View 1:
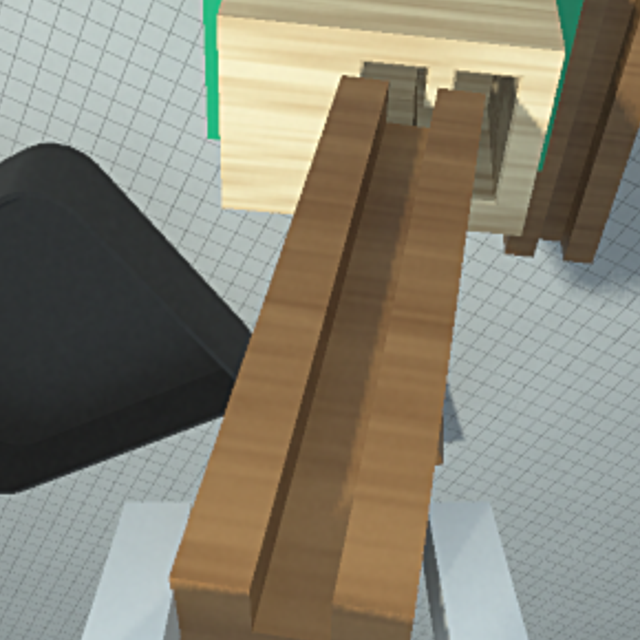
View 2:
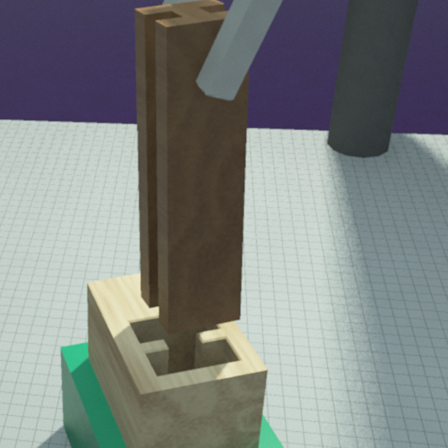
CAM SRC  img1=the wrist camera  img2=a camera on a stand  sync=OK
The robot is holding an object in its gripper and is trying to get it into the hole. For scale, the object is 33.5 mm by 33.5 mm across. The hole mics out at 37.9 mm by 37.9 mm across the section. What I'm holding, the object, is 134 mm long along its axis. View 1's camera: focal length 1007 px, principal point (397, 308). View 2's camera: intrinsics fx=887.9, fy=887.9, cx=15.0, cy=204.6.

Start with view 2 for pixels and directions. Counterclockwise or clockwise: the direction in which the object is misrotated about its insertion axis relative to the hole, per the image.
counterclockwise

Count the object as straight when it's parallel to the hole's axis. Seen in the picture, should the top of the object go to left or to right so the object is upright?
right

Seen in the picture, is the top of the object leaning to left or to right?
left

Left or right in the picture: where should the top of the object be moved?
Right

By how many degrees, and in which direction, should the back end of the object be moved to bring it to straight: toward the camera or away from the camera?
6°, toward the camera

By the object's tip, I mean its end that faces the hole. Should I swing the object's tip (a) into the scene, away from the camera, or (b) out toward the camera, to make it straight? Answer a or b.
a

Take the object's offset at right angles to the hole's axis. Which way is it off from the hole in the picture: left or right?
Right

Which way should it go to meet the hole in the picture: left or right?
Left

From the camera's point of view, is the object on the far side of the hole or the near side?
The far side

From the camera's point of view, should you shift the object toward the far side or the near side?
The near side
